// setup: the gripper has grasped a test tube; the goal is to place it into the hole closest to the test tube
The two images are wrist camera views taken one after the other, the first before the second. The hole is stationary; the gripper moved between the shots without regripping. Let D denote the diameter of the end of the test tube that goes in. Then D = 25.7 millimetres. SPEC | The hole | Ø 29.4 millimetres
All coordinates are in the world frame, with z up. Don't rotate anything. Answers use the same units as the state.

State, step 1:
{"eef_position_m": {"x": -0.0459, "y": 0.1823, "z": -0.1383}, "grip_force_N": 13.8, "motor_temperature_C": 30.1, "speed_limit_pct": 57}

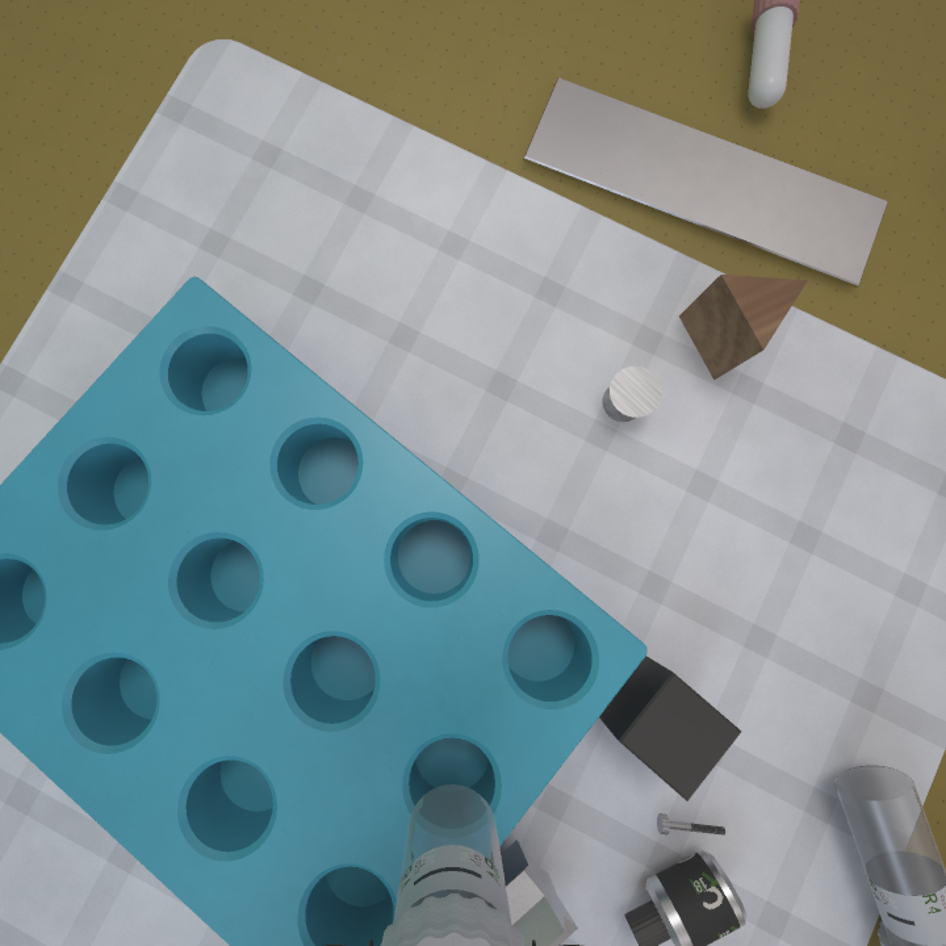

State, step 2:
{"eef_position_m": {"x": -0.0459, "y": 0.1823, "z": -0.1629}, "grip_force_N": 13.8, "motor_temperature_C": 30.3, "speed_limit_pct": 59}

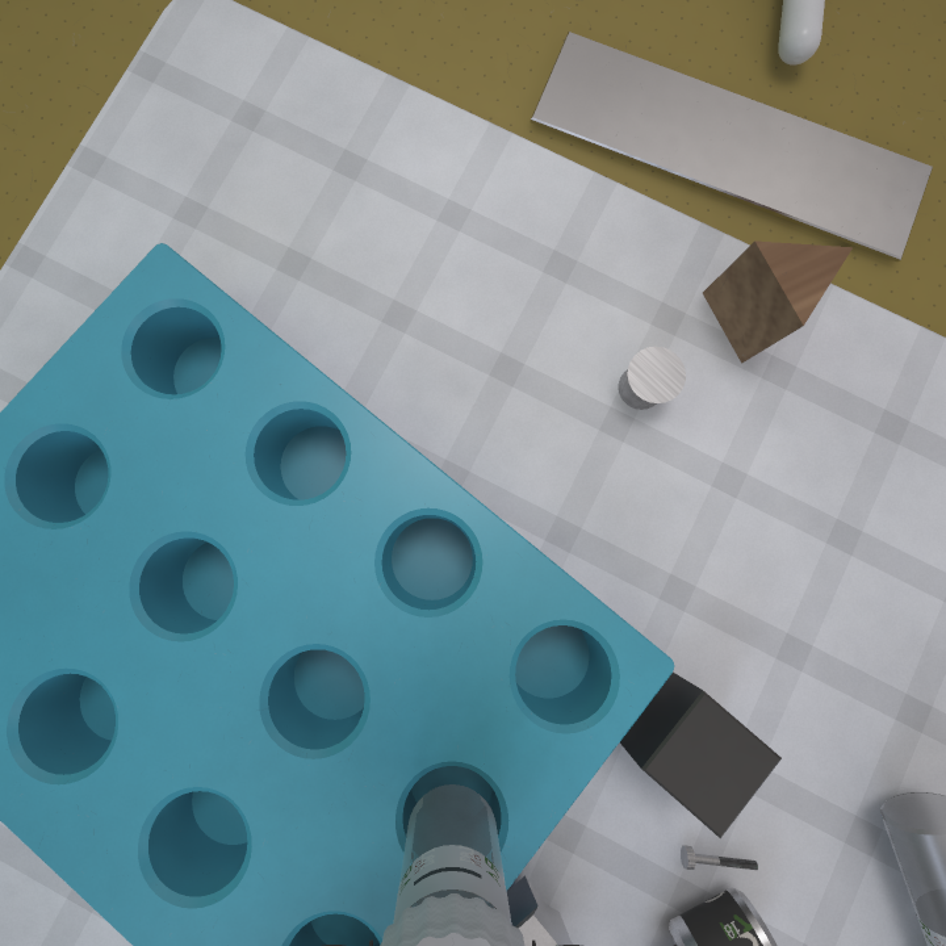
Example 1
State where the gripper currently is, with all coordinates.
{"x": -0.0459, "y": 0.1823, "z": -0.1629}

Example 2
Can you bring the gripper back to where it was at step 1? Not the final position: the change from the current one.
{"x": 0.0000, "y": 0.0000, "z": 0.0246}

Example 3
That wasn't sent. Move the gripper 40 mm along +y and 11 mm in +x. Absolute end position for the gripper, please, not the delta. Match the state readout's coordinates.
{"x": -0.0349, "y": 0.2223, "z": -0.1629}
